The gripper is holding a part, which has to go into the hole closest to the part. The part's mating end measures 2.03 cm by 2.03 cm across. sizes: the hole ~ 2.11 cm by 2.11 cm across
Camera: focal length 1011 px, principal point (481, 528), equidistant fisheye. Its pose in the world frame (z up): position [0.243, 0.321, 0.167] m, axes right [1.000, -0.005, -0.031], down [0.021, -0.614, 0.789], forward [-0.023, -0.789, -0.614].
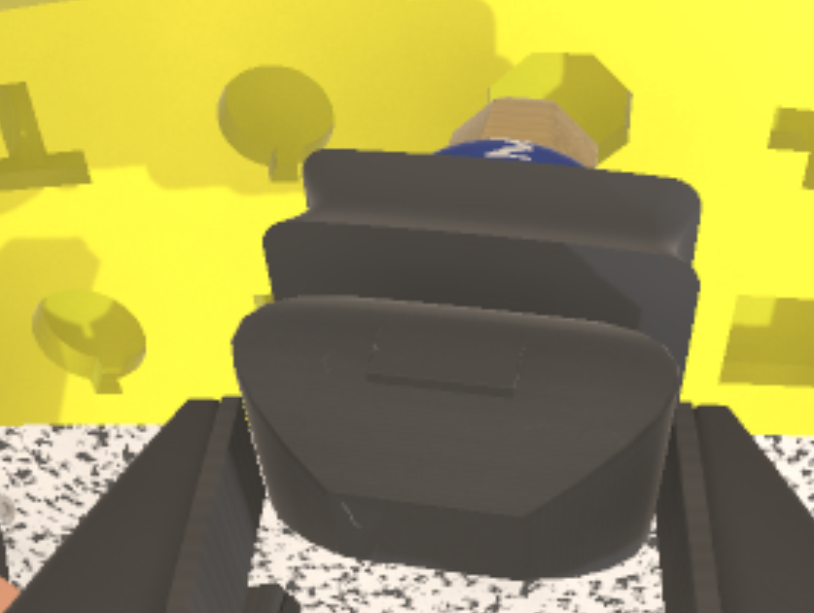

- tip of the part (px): (529, 144)
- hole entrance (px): (559, 115)
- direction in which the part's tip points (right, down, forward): [0.17, -0.79, 0.59]
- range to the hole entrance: 15.4 cm
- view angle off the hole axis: 29 deg
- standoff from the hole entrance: 5.2 mm
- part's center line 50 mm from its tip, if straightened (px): (531, 377)
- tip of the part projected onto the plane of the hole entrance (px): (529, 127)
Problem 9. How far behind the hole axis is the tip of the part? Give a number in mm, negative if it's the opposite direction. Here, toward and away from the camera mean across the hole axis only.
+1.8
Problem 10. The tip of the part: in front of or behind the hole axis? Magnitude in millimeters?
behind, 1.8 mm
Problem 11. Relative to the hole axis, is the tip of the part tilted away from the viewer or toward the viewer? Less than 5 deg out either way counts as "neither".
neither
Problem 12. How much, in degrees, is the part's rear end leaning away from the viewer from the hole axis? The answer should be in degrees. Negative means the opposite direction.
+1
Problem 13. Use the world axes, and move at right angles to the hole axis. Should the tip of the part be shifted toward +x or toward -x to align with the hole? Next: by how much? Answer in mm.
+x, 4.5 mm
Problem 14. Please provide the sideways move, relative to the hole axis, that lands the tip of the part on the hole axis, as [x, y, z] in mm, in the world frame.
[4.5, 2.1, 0.0]
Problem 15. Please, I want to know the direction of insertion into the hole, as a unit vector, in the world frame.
[0.00, 0.00, -1.00]
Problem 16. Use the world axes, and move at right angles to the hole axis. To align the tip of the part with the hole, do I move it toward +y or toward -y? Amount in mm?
+y, 2.1 mm
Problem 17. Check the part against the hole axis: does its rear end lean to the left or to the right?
left
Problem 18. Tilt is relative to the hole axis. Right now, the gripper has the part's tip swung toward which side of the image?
Right
